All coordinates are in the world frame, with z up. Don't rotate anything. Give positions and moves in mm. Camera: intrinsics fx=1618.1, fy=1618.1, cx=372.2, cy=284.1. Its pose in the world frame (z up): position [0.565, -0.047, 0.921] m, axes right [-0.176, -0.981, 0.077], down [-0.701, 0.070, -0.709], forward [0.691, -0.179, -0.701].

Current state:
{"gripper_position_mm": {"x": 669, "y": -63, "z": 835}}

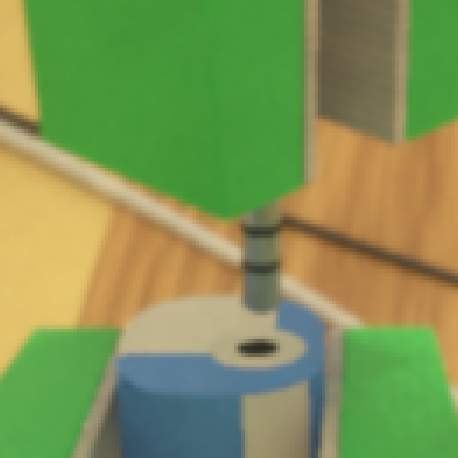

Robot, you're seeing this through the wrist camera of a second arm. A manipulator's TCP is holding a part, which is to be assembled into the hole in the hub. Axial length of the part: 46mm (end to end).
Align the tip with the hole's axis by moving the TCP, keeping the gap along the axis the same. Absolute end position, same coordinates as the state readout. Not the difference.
{"x": 666, "y": -62, "z": 836}
